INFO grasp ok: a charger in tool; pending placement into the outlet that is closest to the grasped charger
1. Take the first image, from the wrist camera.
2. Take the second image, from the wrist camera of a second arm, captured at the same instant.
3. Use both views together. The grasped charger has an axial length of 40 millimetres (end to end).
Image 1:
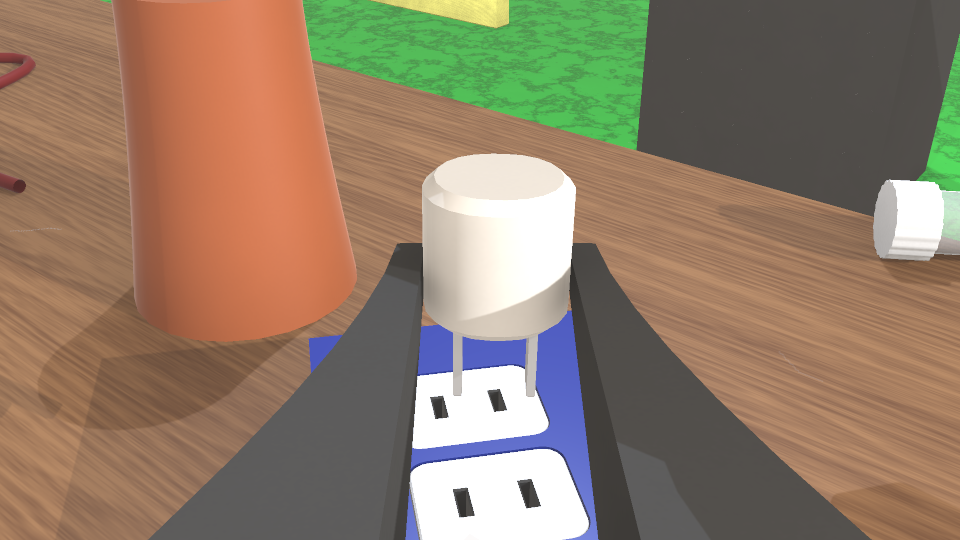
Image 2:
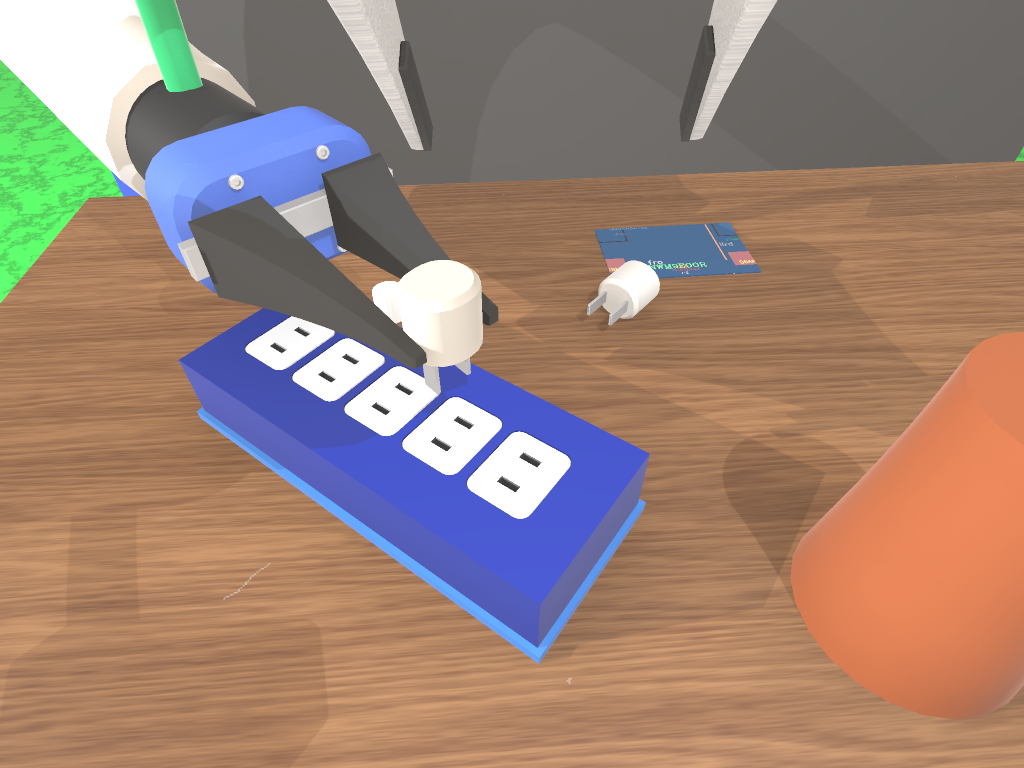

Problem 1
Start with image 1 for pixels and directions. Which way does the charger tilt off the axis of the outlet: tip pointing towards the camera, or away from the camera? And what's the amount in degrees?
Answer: 1.5° towards
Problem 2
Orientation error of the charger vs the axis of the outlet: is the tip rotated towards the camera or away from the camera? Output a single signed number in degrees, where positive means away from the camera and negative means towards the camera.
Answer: -1.5
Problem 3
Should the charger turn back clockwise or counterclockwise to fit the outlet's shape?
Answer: counterclockwise
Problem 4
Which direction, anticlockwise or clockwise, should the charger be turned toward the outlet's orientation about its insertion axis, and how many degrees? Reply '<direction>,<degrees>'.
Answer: anticlockwise,11.0
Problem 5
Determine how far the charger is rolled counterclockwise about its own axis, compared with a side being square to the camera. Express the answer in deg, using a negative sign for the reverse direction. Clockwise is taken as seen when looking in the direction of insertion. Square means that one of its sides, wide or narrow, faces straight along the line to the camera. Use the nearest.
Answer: 1.6
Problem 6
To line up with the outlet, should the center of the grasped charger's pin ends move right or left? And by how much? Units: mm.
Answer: 1 mm right
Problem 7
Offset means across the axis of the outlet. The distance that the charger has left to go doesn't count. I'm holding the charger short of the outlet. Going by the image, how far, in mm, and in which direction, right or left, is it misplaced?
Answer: 1 mm, left
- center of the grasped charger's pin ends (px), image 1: (493, 387)
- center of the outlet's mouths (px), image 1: (496, 497)
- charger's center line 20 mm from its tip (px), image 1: (496, 288)
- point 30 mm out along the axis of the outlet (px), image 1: (497, 369)
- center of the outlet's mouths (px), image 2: (452, 433)
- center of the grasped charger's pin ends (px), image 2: (448, 379)
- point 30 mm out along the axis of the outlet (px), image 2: (446, 372)
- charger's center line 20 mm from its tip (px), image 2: (443, 334)
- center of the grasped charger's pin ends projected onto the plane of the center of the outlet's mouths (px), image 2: (453, 431)
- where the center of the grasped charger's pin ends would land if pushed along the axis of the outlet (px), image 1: (492, 498)
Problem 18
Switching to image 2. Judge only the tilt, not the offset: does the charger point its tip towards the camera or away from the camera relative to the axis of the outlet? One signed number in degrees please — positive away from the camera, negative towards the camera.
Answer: 1.7
